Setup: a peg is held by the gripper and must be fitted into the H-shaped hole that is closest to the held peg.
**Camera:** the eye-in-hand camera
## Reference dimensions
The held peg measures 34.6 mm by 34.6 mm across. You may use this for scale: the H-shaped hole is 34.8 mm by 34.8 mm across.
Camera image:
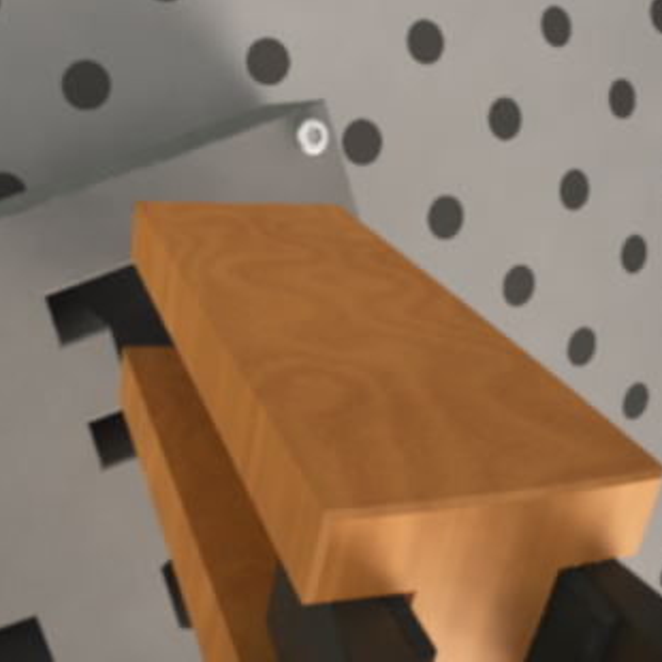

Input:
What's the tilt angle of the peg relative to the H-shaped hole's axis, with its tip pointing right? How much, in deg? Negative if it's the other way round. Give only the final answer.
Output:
4
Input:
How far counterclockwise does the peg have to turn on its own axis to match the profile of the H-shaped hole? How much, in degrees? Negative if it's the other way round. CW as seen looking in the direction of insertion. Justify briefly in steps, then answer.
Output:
Across its tip, its midline runs from [130, 301] to [319, 300]
Matched to the H-shaped hole, that would run from [133, 333] to [318, 268]
So it's rolled about 20° clockwise
Final answer: 20
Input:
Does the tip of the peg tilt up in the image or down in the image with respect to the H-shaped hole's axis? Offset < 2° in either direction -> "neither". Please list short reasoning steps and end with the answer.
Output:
Tip at [227, 301]
50 mm back along its center line: [329, 450]
If it were straight, that would be at [366, 367]
The difference has a component of 83.0 px down in the image
At about 7.97 px/mm, that's 83.0 / 7.97 = 10.4 mm
Its tail end leans asin(10.4 / 50) = 12° that way, so its tip points up in the image
Final answer: up
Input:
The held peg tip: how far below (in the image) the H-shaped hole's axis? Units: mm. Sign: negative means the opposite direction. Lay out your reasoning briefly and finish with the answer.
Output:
Tip at [227, 301], H-shaped hole at [163, 350]
Gap along the axis ≈ 16.2 mm
Pushed straight in, it lands at [197, 287]
Its miss has a component of 62.3 px up in the image
Scale that way ≈ 5.35 px/mm
Offset = 62.3 / 5.35 = 11.6 mm
Final answer: -11.6
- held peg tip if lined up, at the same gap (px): [189, 371]
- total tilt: 13°
